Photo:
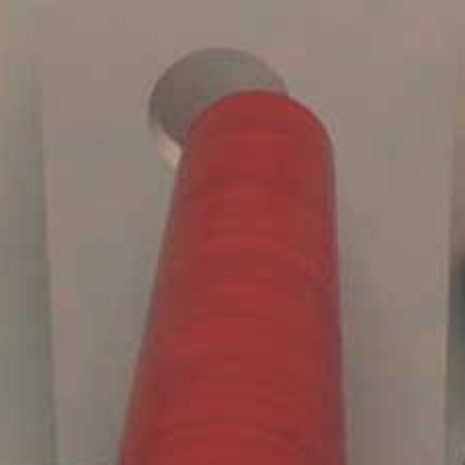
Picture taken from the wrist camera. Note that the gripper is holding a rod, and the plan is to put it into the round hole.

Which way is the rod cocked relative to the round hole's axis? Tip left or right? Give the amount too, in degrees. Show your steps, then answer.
Tip at [257, 162]
30 mm back along its center line: [239, 378]
If it were straight, that would be at [262, 378]
The difference has a component of 23.5 px left
At about 17.08 px/mm, that's 23.5 / 17.08 = 1.4 mm
Its rear end leans asin(1.4 / 30) = 3° that way, so its tip points right
So: right, 3°
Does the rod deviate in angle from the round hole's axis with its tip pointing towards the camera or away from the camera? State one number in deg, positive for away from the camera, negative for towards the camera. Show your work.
If it were straight, the rod would be seen about 25° from end-on
It's seen about 25° from end-on
Its rear end leans 25 - 25 = 0°
So: 0
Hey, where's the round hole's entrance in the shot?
[220, 115]
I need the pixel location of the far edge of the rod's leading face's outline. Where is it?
[256, 232]
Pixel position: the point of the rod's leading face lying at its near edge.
[258, 90]
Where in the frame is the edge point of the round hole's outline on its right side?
[292, 116]
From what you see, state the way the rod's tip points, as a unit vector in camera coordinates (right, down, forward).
[0.07, -0.24, 0.97]
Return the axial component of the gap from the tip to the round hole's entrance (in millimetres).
10.4 mm
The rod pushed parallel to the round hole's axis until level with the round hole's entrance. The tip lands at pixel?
[256, 111]
